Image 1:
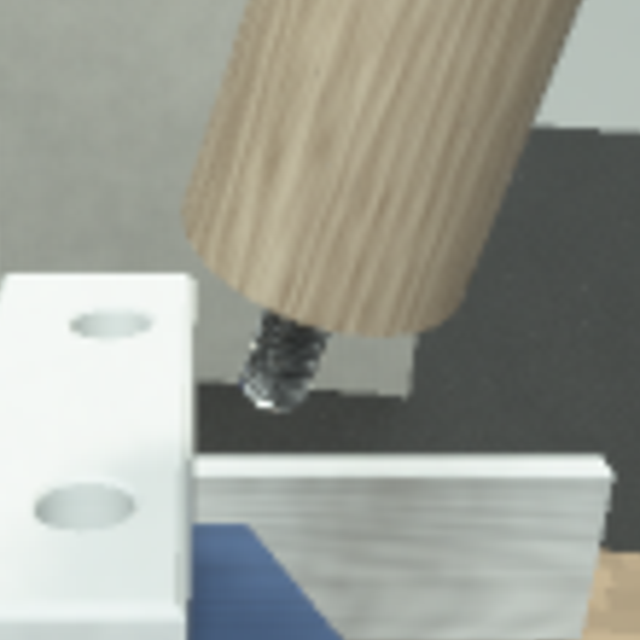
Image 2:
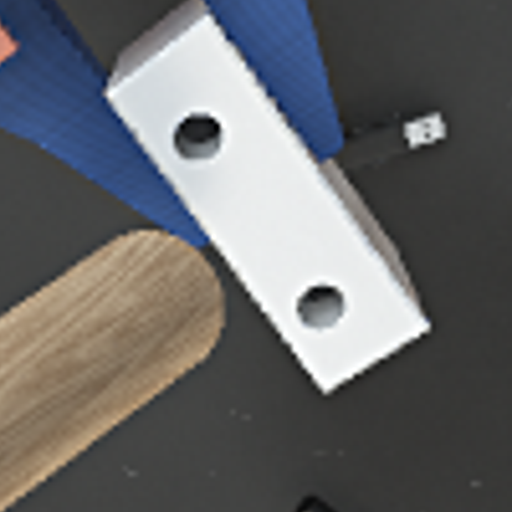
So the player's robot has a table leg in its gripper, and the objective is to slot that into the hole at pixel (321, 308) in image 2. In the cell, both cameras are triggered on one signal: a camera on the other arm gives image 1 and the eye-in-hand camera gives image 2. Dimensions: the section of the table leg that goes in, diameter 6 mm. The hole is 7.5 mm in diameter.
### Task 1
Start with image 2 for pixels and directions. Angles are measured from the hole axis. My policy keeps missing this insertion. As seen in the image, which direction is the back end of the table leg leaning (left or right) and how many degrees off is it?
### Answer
Left, 19 degrees

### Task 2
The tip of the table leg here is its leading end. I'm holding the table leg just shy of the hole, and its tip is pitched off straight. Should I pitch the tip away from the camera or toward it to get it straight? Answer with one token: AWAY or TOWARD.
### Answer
TOWARD

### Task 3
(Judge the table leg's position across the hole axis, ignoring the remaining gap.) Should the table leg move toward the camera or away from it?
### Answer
away

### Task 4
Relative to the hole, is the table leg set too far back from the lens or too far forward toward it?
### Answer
Too far forward toward the lens, 7.9 mm.

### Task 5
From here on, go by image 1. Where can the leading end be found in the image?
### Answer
(272, 389)

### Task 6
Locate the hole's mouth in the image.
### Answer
(110, 321)

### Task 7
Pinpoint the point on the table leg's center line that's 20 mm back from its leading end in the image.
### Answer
(344, 188)

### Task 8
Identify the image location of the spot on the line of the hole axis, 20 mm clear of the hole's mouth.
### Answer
(103, 110)

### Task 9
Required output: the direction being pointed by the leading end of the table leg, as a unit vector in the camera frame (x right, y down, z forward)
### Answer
[-0.25, 0.72, 0.65]

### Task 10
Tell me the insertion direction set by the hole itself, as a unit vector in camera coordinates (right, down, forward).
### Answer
[0.00, 0.87, 0.48]

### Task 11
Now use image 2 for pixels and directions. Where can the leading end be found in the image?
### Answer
(185, 280)

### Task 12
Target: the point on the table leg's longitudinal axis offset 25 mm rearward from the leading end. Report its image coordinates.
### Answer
(127, 322)

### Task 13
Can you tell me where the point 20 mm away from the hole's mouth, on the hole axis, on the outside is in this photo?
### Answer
(331, 350)

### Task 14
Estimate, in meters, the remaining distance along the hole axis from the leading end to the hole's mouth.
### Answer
0.0011 m

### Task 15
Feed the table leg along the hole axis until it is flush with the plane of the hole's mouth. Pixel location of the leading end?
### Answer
(185, 278)

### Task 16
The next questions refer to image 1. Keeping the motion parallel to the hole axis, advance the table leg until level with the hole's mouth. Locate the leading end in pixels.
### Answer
(272, 400)
